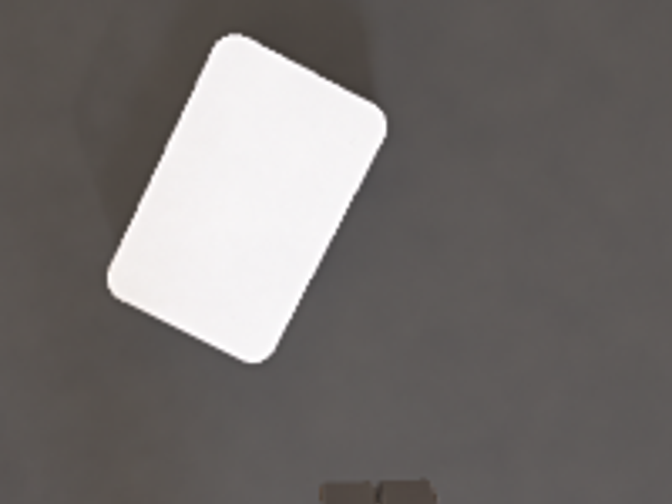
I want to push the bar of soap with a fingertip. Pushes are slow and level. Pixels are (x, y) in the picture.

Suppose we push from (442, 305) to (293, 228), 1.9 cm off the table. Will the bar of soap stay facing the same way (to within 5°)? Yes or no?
Yes
